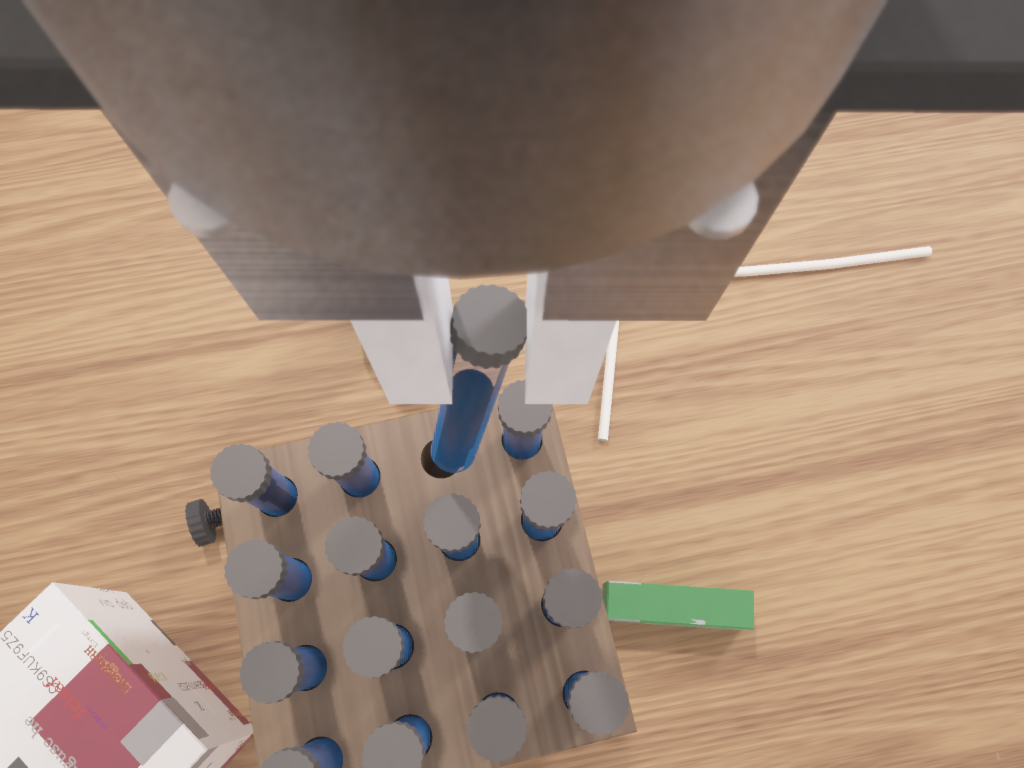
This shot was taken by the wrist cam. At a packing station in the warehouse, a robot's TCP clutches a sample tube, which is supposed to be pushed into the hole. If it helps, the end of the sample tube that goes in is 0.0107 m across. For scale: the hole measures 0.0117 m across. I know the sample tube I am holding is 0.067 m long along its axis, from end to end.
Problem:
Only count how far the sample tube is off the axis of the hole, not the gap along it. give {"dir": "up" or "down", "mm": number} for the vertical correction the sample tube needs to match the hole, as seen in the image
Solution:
{"dir": "up", "mm": 7}

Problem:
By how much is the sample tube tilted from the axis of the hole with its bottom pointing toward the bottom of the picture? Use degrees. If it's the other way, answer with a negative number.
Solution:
+8

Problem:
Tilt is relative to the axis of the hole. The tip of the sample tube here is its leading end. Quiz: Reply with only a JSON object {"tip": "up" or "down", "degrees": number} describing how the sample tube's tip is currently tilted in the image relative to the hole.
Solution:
{"tip": "down", "degrees": 8}

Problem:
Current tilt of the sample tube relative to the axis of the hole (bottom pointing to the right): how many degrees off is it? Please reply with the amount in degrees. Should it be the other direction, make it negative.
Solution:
-8
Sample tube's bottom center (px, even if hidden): [453, 452]
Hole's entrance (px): [441, 458]
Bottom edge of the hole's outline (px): [440, 478]
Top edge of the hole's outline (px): [441, 437]
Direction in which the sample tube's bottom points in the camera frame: [-0.16, 0.40, 0.90]
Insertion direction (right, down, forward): [-0.01, 0.28, 0.96]

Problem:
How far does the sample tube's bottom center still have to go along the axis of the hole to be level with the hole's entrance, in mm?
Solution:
Unclear when looking along the axis: probably 20 to 47 mm. A look from the side would settle it.
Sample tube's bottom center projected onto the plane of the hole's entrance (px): [460, 482]
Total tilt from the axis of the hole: 12°
